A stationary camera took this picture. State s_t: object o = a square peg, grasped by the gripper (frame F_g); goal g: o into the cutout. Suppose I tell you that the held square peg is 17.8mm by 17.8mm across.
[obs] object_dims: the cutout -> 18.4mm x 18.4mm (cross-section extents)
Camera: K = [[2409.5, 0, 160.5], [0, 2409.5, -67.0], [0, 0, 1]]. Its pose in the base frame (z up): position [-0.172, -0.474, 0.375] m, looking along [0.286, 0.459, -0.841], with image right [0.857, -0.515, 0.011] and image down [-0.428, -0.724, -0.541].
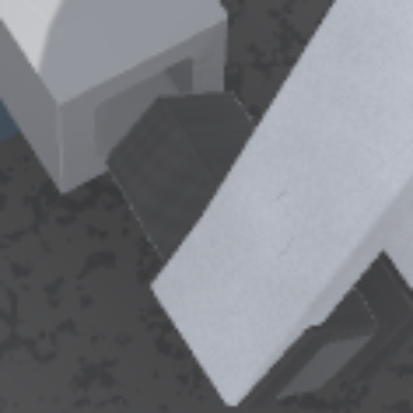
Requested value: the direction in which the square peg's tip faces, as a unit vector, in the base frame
[0.04, 1.00, 0.03]
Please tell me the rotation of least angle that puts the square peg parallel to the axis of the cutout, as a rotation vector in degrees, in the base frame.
[-2, 0, 2]
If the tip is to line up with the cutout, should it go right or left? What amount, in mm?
left, 1.6 mm
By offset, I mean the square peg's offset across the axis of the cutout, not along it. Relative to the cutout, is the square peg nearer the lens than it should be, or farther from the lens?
Farther
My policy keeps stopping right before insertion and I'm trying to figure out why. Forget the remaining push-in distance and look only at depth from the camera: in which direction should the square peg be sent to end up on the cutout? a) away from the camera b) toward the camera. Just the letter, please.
b
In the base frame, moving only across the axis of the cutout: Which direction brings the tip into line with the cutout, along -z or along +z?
+z
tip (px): (166, 122)
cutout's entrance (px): (144, 107)
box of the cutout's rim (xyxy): [94, 54, 193, 159]
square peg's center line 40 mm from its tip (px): (289, 324)
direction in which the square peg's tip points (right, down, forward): [-0.48, -0.76, 0.45]
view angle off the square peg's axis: 67°
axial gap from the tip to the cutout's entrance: 2.5 mm
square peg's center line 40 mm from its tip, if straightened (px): (298, 316)
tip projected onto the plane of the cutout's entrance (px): (158, 110)
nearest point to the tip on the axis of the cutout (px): (151, 119)
